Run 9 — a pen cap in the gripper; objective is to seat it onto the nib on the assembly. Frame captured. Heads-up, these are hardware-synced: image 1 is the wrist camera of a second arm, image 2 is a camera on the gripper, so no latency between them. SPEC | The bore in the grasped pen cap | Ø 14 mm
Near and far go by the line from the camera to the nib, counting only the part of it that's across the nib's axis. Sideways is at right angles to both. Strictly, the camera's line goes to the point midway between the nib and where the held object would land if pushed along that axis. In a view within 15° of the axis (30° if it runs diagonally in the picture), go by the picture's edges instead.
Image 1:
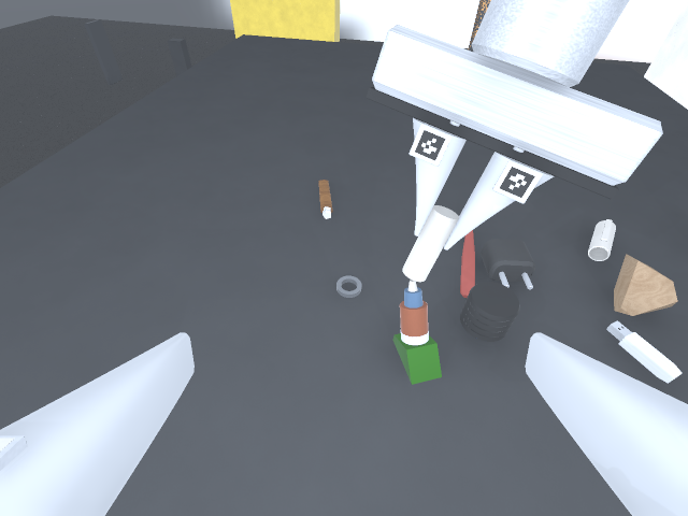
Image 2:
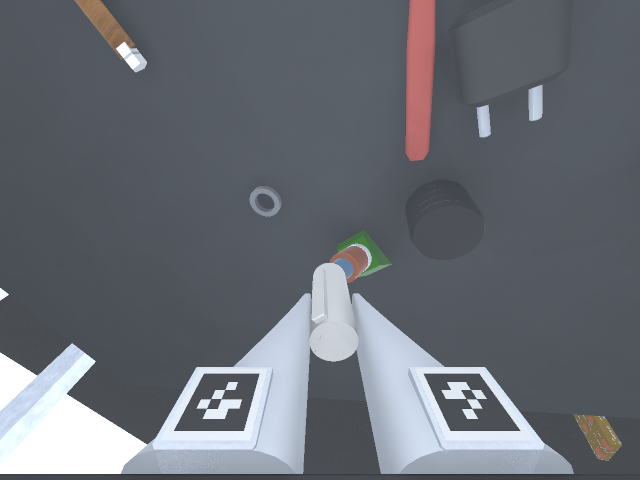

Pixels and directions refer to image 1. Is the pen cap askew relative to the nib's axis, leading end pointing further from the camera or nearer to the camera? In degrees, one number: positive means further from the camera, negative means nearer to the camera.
+12

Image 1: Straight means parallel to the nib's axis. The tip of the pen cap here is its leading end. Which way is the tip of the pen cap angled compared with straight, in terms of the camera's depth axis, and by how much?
Away from the camera, 12°

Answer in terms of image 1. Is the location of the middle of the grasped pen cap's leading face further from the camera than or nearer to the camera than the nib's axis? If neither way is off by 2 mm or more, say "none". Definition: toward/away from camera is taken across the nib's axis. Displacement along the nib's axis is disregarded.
none

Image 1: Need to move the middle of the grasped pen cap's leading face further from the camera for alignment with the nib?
no

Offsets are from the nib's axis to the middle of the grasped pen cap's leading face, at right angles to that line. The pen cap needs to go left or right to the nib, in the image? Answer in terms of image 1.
Left

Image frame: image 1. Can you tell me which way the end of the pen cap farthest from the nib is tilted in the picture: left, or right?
Right

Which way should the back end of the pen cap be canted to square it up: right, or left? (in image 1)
It should be canted left.

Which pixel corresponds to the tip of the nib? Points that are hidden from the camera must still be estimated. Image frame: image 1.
[412, 280]

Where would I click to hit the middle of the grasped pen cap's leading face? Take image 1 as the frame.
[413, 274]

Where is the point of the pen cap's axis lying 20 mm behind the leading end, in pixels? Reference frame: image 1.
[426, 249]

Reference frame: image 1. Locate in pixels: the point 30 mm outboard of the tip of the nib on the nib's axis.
[410, 236]

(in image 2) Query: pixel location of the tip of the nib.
[330, 277]

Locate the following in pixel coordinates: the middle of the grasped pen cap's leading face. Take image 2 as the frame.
[329, 277]

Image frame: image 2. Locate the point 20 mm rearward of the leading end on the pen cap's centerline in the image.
[330, 298]

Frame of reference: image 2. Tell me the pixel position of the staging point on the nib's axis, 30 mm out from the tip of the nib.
[300, 299]

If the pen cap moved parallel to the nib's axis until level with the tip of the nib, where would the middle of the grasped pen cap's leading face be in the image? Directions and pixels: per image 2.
[332, 275]

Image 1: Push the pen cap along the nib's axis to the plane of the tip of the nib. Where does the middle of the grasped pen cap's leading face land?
[414, 279]
